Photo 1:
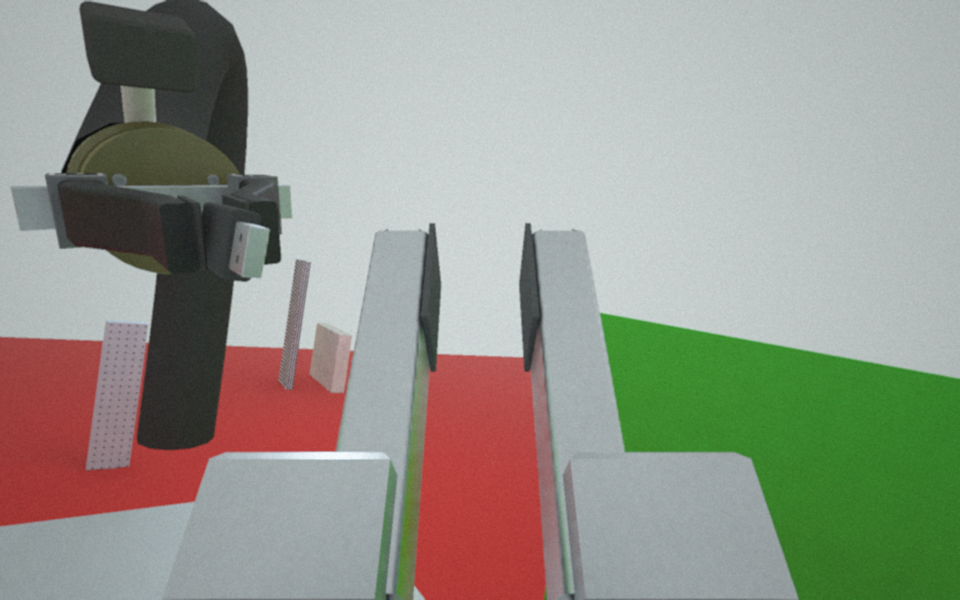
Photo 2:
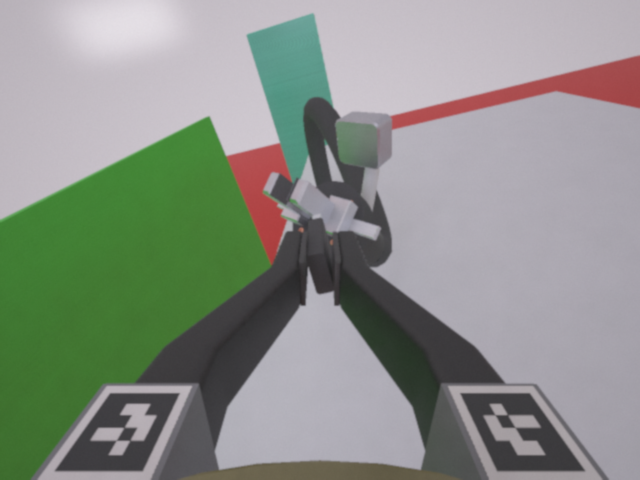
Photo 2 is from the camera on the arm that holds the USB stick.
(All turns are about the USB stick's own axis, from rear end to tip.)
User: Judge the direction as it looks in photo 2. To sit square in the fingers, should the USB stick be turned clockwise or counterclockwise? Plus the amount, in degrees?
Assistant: clockwise, 14°
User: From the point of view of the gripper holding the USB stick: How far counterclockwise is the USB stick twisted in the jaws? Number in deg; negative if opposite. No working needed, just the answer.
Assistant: +14
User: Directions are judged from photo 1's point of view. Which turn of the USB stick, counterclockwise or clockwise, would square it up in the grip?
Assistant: counterclockwise
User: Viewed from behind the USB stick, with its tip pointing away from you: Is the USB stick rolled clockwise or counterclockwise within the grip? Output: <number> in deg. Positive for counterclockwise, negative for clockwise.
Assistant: +14
